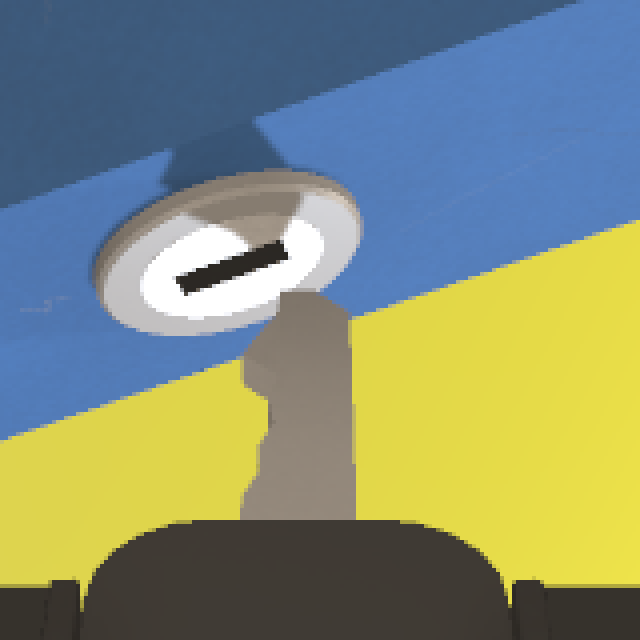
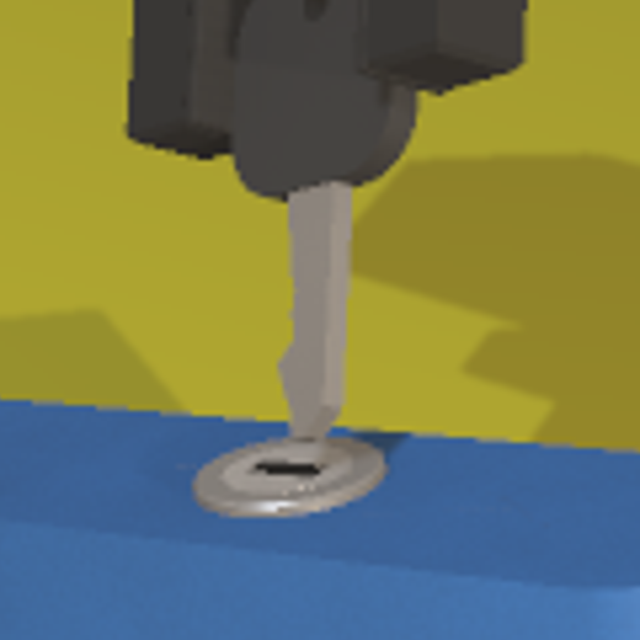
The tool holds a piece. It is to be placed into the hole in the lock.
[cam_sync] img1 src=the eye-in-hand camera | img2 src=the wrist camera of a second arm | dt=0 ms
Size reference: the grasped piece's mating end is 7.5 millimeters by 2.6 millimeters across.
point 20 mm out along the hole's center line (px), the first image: (306, 514)
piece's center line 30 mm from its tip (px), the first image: (296, 575)
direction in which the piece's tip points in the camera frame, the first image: [0.00, -0.67, 0.74]
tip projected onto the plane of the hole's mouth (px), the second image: (312, 475)
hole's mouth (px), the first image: (232, 267)
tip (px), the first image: (296, 304)
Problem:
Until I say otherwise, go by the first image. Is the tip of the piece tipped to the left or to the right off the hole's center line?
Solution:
right
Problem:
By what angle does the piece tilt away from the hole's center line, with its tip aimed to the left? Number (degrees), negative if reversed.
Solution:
-10
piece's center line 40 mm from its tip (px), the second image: (325, 68)
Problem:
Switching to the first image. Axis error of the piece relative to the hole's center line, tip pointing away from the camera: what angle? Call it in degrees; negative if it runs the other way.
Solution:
31
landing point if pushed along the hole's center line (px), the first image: (281, 256)
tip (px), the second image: (306, 439)
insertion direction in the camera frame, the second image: [0.21, 0.93, 0.30]
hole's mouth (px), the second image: (287, 469)
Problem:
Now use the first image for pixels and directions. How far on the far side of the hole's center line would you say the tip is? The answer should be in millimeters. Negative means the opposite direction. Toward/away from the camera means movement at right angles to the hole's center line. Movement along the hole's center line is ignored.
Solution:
0.7
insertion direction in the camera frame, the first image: [-0.27, -0.91, 0.31]
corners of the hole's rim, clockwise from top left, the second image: (245, 471), (262, 460), (329, 466), (312, 478)
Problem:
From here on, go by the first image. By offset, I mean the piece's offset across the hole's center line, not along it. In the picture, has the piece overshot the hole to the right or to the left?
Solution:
It has overshot to the right.
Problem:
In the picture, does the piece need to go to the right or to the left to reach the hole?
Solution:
It needs to go to the left.
